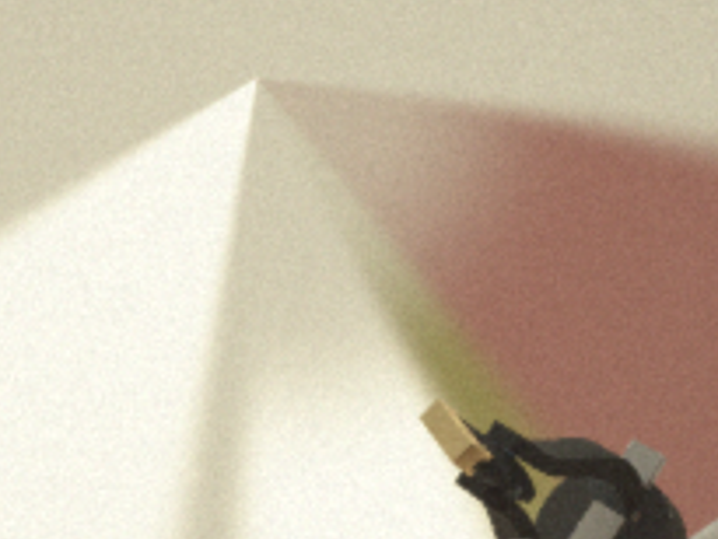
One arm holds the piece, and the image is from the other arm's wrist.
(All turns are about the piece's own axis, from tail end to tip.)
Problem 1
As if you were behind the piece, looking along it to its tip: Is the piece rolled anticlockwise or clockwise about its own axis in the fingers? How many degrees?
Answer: 16° anticlockwise
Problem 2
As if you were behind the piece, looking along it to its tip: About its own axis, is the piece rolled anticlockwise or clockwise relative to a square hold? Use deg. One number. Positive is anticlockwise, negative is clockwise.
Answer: 16
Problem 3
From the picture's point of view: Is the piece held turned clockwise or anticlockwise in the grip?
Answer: clockwise
